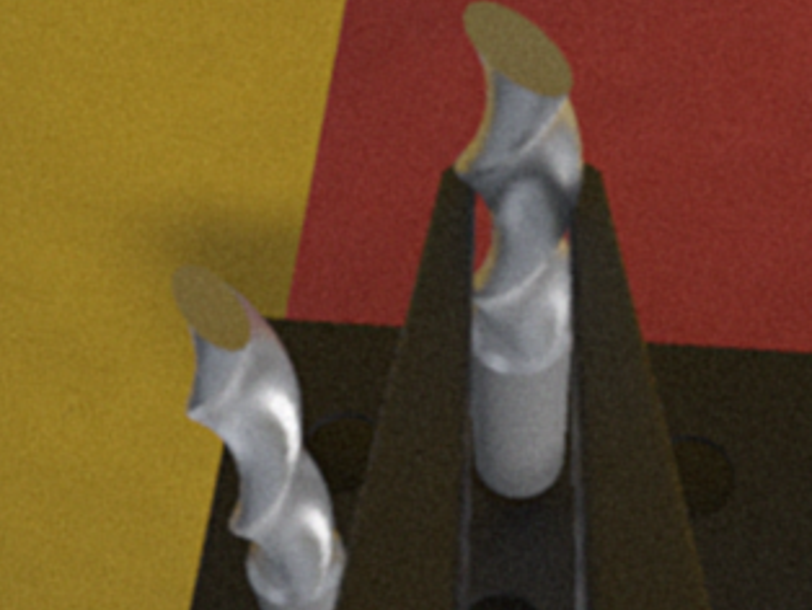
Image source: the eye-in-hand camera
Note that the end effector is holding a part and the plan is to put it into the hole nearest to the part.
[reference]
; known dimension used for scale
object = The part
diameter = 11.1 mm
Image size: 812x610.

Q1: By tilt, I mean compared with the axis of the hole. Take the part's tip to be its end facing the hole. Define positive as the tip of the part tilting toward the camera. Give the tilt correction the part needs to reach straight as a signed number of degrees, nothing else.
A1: 8
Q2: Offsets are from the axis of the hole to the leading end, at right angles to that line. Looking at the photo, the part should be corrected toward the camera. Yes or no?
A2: No
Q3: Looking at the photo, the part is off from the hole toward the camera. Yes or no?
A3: Yes
